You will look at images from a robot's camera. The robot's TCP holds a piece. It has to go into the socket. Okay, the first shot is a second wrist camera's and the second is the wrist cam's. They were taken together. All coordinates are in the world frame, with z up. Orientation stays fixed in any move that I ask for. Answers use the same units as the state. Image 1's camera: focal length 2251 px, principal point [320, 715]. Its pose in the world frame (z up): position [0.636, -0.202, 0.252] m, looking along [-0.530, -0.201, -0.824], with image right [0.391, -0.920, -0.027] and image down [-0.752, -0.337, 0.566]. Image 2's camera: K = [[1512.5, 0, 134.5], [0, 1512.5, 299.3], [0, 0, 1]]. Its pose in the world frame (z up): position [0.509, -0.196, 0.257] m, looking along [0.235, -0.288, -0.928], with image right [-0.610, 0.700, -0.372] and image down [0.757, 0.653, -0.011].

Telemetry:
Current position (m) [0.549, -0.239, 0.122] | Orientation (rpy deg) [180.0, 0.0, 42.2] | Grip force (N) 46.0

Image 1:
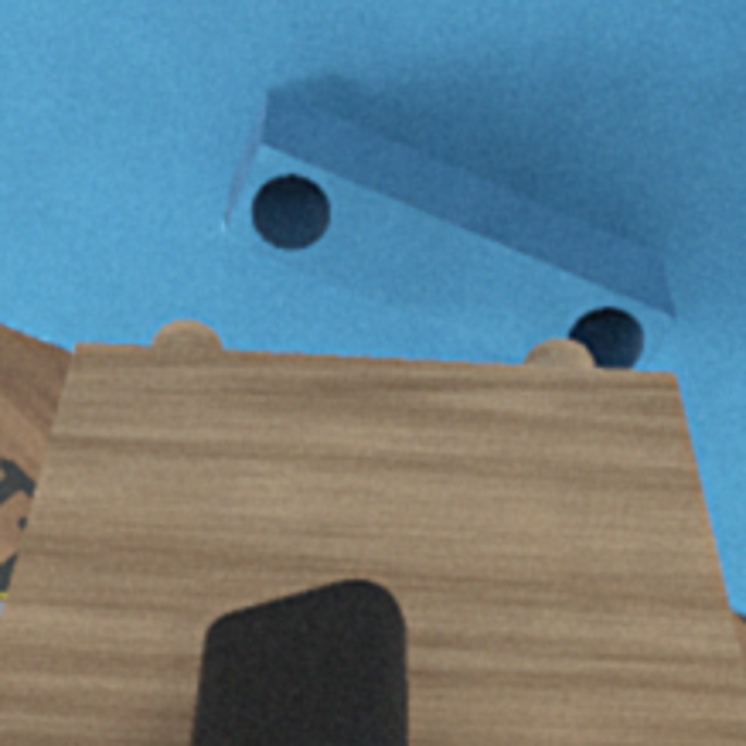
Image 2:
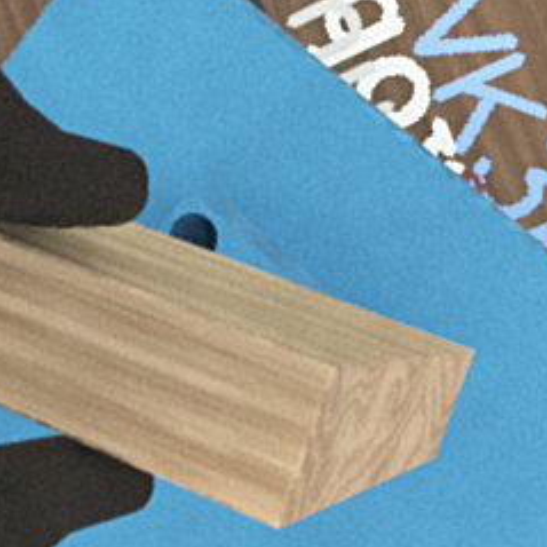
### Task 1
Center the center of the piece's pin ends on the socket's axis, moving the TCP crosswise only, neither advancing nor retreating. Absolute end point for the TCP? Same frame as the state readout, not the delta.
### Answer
[0.552, -0.246, 0.122]

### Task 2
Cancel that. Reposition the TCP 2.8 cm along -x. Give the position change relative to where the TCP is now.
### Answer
[-0.028, 0.000, 0.000]

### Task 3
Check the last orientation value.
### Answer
[180.0, 0.0, 42.2]
